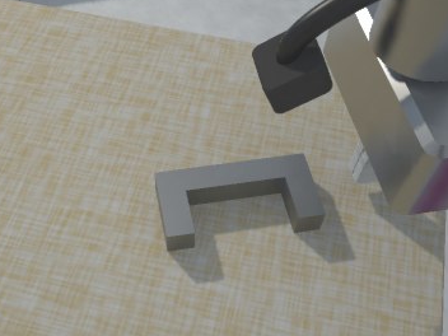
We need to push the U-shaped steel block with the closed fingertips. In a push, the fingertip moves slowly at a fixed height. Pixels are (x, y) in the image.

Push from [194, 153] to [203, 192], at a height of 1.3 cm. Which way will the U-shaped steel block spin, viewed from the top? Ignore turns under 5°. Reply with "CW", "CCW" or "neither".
CCW
